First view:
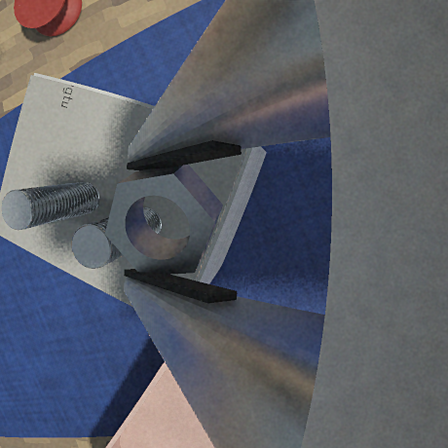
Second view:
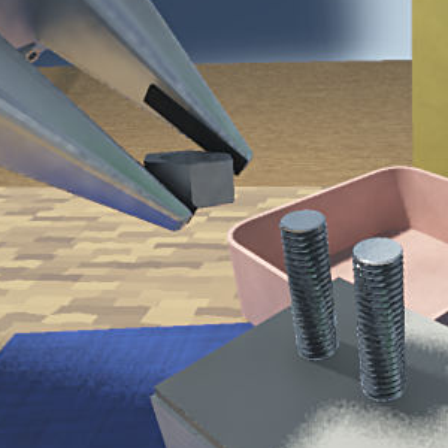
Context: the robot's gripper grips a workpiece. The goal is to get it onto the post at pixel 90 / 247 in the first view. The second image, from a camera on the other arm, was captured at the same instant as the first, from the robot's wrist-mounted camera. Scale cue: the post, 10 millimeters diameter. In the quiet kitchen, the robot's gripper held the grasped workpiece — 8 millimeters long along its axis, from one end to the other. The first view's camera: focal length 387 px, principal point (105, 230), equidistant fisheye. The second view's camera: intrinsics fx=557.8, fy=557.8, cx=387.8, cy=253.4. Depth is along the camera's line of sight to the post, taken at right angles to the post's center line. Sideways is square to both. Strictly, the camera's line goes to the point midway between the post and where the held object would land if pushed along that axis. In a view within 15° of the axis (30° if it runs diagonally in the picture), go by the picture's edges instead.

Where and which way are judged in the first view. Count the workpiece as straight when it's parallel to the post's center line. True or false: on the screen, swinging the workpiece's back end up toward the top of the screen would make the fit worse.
False
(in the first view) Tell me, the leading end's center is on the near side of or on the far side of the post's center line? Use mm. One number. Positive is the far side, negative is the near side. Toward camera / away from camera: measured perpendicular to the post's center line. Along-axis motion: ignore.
-21.6
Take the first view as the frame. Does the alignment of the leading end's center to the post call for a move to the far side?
yes
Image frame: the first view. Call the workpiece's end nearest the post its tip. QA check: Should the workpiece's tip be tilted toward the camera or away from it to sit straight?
The tip should be tilted 4.9° away from the camera.
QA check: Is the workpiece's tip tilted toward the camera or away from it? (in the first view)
The tip is tilted 4.9° toward the camera.
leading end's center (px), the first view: (171, 211)
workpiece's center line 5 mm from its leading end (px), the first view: (163, 220)
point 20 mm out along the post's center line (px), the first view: (34, 270)
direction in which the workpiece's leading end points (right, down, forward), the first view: [0.42, -0.36, 0.83]
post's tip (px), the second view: (302, 219)
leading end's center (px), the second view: (192, 199)
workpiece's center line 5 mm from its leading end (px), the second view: (190, 174)
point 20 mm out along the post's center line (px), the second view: (291, 125)
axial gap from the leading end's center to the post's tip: 6.1 mm
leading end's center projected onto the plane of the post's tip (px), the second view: (198, 226)
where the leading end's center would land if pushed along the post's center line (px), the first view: (180, 207)
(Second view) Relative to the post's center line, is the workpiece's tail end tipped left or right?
right
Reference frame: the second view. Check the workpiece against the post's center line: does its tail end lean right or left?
right
